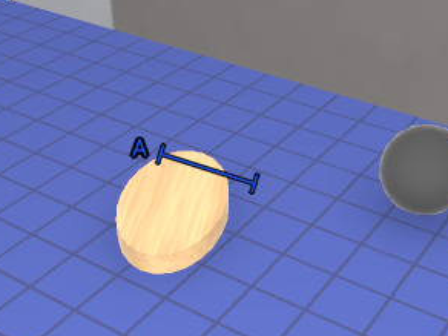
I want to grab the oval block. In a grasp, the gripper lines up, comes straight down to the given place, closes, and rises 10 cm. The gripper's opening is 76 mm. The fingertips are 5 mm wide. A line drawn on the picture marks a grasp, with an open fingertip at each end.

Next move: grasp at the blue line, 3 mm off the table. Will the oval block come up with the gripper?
No
